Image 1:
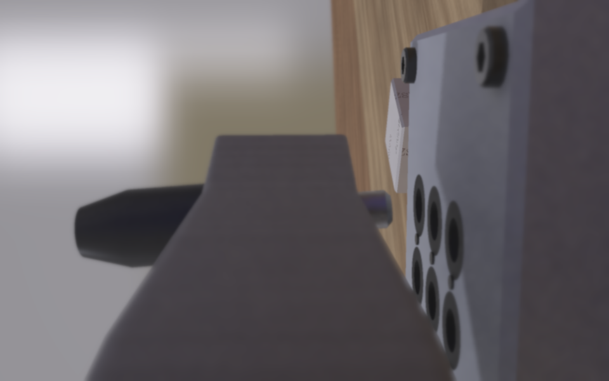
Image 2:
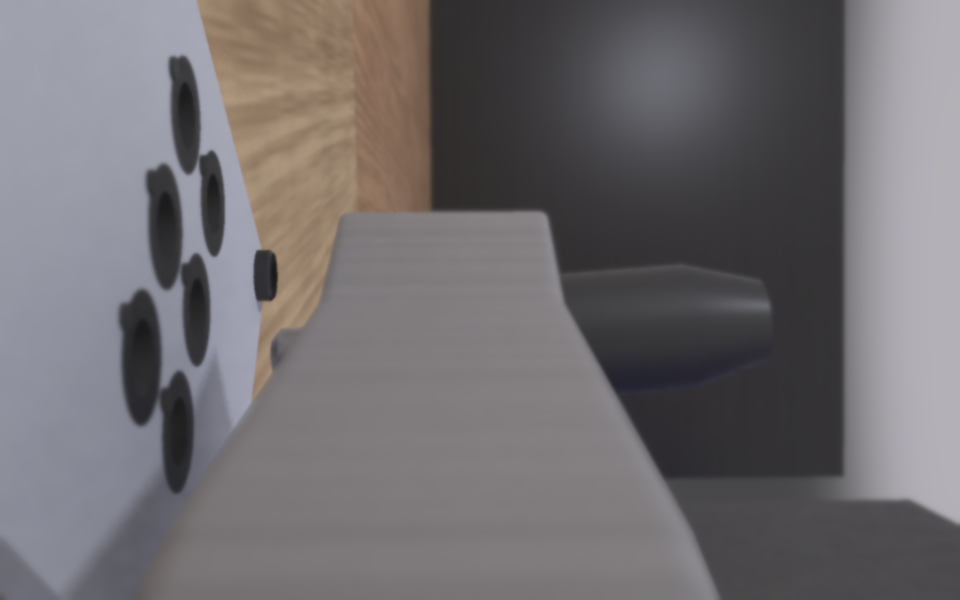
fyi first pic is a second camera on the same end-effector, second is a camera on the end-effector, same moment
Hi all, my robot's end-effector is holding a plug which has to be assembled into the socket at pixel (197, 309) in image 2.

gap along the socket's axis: 7 mm
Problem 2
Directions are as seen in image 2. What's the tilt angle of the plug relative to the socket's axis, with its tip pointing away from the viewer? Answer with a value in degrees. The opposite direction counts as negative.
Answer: 3
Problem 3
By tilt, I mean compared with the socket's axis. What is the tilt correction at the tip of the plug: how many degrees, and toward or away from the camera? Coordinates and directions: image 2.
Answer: 3° toward the camera
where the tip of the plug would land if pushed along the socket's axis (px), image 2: x=197, y=359
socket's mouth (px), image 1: x=434, y=220
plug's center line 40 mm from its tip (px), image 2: x=709, y=324
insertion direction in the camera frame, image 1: [1.00, -0.01, 0.02]
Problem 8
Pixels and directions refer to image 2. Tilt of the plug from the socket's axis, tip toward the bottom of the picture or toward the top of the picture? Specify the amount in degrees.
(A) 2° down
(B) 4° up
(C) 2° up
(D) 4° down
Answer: D
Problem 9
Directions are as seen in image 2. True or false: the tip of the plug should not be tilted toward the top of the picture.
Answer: False
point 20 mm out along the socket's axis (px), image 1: x=301, y=222
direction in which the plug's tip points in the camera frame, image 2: [-1.00, 0.08, 0.02]
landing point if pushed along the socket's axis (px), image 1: x=440, y=208
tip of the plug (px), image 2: x=275, y=358
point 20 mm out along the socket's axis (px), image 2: x=414, y=308
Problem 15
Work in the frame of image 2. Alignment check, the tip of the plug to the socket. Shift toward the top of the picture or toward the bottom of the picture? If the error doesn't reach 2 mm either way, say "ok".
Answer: up
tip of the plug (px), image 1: x=391, y=208
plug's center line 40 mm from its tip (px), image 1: x=116, y=229
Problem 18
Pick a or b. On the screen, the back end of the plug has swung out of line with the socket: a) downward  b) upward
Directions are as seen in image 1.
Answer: a
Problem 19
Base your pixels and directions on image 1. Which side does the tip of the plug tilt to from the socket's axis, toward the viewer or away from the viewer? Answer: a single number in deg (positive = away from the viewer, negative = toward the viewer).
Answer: -3
